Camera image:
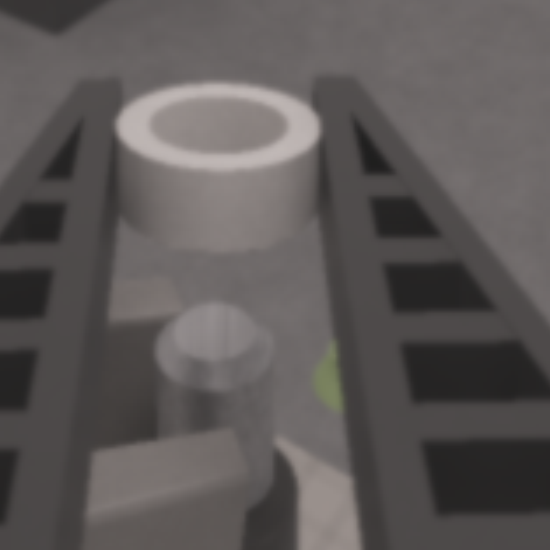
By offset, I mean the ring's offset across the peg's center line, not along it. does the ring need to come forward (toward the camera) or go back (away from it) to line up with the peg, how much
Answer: back, 1.7 mm
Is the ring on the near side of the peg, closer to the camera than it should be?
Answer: Yes
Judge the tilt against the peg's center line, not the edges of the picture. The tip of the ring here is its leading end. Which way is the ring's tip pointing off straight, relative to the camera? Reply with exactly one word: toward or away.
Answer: toward
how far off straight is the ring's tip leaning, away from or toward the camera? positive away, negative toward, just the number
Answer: -7.1°
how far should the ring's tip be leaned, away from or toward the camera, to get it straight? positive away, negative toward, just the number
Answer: +7.1°
